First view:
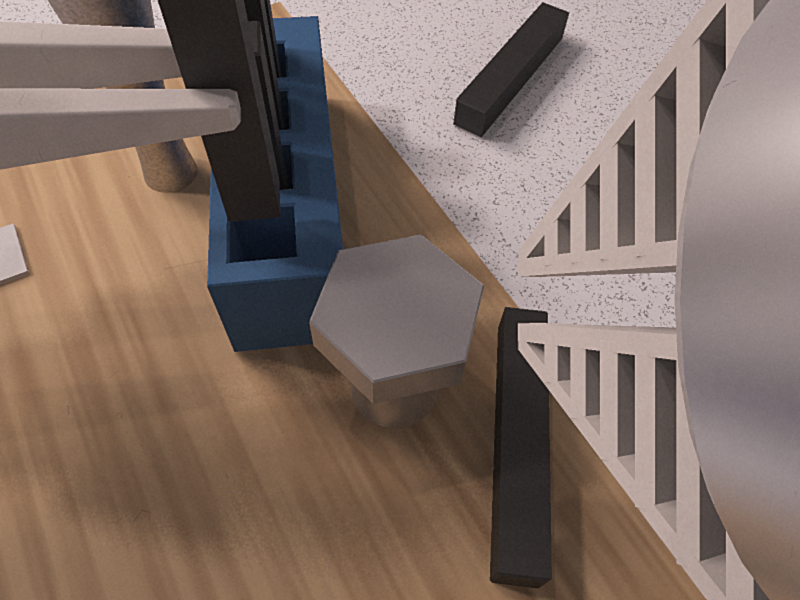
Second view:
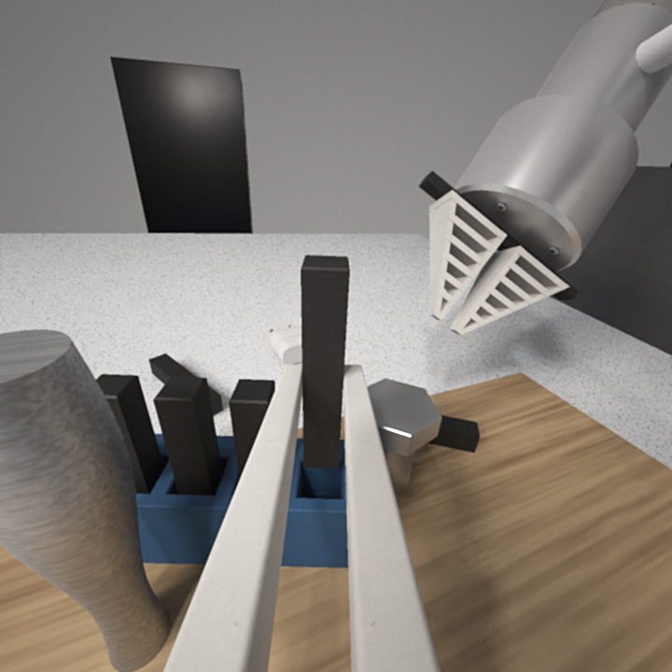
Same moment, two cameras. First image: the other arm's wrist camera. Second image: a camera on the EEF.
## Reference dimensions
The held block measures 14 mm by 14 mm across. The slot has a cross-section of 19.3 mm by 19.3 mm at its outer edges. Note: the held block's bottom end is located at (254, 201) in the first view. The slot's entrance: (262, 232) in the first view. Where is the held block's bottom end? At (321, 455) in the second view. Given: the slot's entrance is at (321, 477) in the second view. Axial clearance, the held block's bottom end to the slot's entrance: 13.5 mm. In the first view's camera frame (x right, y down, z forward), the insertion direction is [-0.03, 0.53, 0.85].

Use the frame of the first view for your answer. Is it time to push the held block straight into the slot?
Yes. It's lined up and straight, so push it straight in.
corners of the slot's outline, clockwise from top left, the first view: (229, 209), (293, 204), (296, 255), (228, 261)
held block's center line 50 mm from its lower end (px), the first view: (214, 43)
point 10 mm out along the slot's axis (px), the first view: (256, 210)
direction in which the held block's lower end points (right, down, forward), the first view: [-0.02, 0.53, 0.84]
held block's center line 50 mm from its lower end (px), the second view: (323, 353)
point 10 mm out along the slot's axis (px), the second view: (321, 461)
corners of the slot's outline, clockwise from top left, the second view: (301, 459), (342, 460), (343, 498), (296, 496)
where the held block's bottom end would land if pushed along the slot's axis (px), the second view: (320, 477)
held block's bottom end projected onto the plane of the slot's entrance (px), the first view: (262, 231)
